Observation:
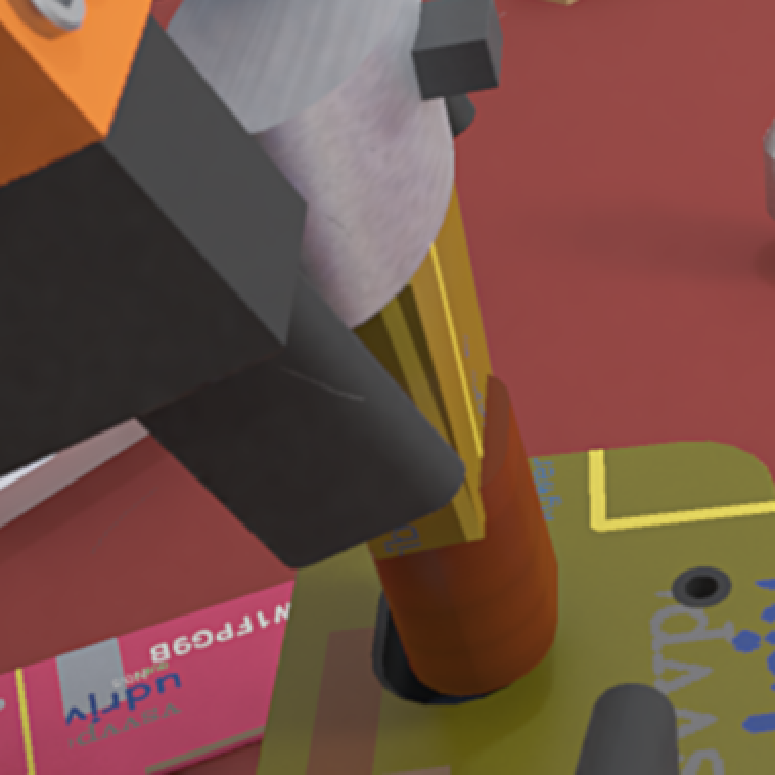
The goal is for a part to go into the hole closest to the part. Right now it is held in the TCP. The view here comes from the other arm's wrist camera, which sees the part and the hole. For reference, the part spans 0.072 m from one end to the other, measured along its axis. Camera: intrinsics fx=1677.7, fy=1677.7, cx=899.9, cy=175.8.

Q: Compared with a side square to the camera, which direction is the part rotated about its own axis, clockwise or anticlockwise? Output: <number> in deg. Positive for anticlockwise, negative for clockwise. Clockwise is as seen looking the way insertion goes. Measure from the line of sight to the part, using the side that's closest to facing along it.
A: -14
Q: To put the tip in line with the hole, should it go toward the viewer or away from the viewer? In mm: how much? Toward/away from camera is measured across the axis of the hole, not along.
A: Away, 6 mm
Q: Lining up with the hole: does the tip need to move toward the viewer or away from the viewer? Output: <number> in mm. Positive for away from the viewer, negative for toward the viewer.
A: 6
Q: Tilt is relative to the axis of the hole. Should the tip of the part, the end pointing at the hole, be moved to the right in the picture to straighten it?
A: No
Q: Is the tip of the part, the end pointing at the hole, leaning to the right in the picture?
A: Yes
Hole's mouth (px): [461, 615]
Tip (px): [488, 616]
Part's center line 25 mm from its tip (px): [429, 433]
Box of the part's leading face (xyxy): [416, 546, 557, 694]
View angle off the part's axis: 50°
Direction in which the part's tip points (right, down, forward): [0.12, 0.87, 0.49]
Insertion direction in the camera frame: [0.00, 0.88, 0.48]
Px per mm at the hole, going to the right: 9.4
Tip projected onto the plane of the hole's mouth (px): [493, 649]
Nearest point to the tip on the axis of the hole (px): [455, 583]
